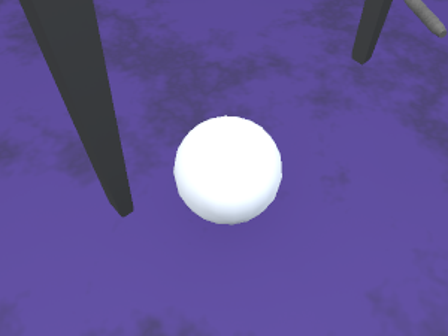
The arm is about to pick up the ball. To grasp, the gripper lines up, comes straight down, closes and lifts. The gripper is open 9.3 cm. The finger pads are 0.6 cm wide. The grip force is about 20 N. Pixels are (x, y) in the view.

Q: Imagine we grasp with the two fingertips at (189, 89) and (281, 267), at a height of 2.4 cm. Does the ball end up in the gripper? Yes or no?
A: Yes
